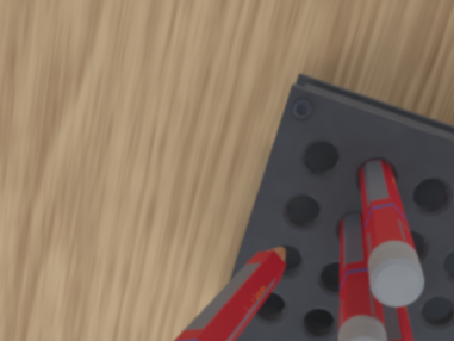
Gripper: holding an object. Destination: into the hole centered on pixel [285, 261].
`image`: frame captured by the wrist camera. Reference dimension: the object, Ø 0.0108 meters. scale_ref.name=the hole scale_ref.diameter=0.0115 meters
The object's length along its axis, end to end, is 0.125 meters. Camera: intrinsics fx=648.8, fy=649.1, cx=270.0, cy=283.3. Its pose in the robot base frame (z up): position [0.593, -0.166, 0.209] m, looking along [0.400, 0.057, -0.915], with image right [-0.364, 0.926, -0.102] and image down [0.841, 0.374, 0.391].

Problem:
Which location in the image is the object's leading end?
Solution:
[284, 247]
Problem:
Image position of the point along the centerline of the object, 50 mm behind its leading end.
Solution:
[237, 302]
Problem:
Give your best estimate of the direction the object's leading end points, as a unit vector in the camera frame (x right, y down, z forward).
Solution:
[0.26, -0.34, 0.91]
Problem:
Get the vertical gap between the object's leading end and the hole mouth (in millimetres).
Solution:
11 mm
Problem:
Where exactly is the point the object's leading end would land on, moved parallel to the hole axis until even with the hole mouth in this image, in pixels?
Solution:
[287, 236]
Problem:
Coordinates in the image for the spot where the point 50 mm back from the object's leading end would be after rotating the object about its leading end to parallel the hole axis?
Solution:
[268, 313]
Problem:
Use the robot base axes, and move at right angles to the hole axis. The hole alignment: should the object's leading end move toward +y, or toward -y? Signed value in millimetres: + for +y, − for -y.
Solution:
3
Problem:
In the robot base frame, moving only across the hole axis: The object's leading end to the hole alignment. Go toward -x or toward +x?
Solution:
+x
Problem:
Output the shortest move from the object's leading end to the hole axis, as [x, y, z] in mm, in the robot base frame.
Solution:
[8.7, 3.0, 0.0]
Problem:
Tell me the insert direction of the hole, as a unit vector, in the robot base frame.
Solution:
[0.00, 0.00, -1.00]
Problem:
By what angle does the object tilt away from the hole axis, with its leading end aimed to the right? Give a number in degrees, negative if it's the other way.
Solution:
10
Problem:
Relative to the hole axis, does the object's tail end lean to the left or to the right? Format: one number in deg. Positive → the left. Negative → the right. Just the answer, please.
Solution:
10
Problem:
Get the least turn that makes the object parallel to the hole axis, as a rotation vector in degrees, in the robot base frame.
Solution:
[-10, -1, 0]
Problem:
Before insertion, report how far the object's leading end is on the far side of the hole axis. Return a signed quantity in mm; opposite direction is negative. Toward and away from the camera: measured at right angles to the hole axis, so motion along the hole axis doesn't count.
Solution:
-9
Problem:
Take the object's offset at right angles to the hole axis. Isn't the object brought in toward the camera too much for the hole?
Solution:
Yes
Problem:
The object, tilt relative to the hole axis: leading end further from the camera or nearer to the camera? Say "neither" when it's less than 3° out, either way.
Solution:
neither
